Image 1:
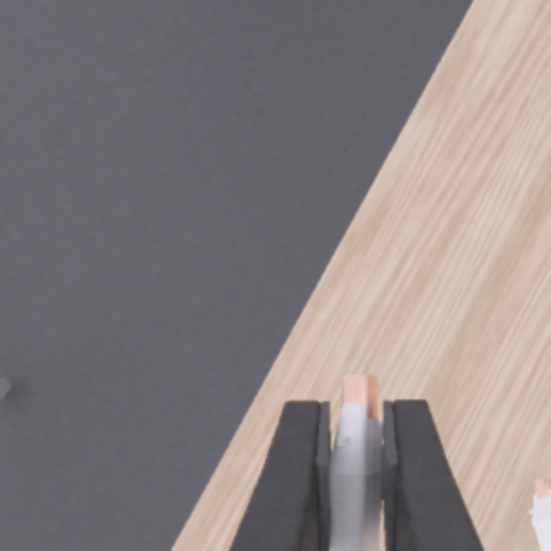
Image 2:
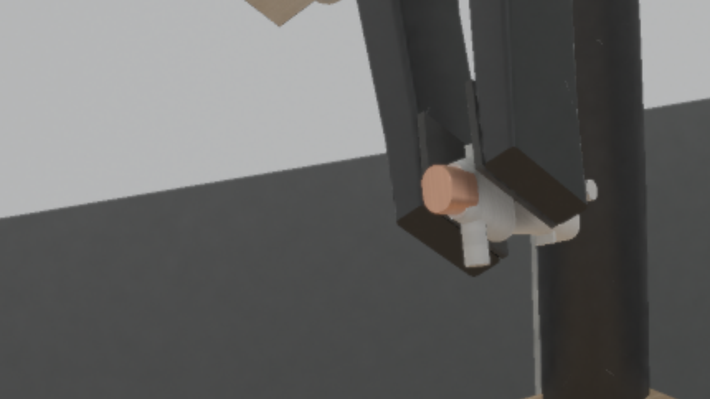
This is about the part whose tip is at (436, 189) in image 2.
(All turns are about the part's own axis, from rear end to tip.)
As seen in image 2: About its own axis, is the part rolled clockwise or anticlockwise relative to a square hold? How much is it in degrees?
Clockwise, 20°
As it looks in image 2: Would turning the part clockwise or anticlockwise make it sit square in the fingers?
Anticlockwise
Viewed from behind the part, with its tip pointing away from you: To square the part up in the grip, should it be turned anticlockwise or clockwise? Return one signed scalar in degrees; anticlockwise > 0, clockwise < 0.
-20
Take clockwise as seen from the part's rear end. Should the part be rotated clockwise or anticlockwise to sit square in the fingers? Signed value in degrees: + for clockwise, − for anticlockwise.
20
